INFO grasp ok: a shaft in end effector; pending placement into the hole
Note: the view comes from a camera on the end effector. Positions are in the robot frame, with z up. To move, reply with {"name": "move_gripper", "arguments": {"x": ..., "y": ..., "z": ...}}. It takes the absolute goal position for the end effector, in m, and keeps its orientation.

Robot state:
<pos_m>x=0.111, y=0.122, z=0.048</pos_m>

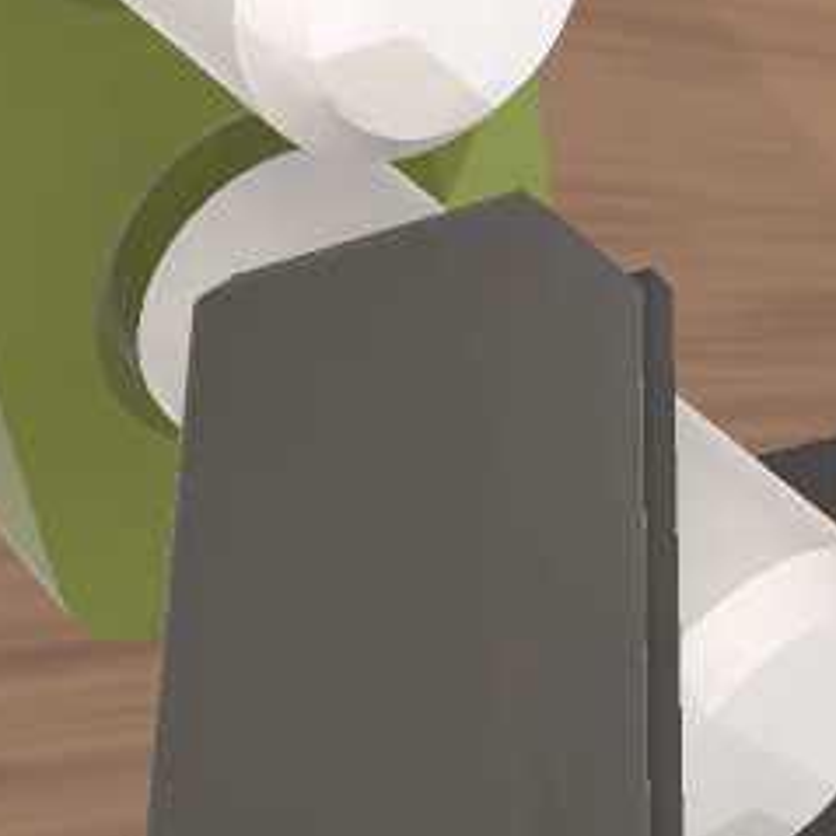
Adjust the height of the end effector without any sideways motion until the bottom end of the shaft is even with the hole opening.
{"name": "move_gripper", "arguments": {"x": 0.111, "y": 0.122, "z": 0.048}}
